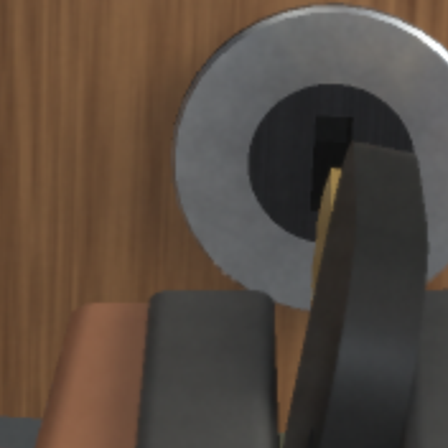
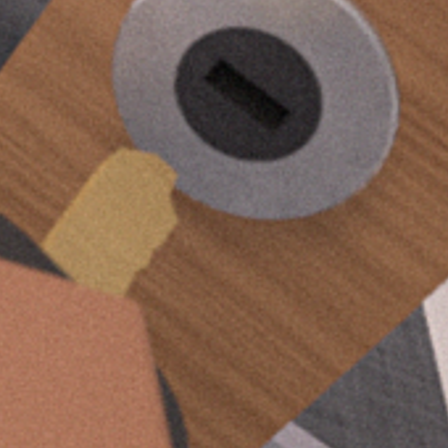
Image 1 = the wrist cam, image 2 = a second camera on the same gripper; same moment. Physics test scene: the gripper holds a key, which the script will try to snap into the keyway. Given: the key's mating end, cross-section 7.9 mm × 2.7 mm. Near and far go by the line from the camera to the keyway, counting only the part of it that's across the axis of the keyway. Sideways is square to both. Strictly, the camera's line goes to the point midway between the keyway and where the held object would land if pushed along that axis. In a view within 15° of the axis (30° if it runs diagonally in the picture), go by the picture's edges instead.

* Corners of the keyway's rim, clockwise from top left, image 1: (315, 115), (353, 117), (347, 212), (310, 210)
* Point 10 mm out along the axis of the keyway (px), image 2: (214, 146)
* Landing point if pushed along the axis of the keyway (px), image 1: (338, 131)
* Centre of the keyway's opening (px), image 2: (247, 95)
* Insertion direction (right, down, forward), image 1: [0.02, -0.20, 0.98]
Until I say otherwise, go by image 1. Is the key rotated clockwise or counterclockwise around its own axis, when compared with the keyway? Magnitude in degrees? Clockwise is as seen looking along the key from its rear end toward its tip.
Clockwise, 8°
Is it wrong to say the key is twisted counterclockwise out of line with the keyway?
Yes
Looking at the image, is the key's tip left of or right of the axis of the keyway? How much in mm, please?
Right, 1 mm
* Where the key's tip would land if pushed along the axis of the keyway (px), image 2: (224, 73)
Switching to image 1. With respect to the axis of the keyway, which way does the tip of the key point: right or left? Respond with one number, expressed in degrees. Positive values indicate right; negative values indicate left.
0
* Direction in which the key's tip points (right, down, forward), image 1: [0.02, -0.20, 0.98]
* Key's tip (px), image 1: (339, 209)
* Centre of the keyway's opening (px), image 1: (331, 164)
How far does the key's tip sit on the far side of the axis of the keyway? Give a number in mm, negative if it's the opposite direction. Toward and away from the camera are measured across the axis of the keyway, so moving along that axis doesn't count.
-3
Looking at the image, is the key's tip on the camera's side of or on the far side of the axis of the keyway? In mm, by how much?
Camera's side, 3 mm
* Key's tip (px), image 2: (156, 173)
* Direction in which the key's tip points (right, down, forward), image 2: [0.44, -0.42, 0.79]
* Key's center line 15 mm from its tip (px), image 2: (91, 270)
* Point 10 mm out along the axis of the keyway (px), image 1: (331, 204)
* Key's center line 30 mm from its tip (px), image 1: (340, 386)
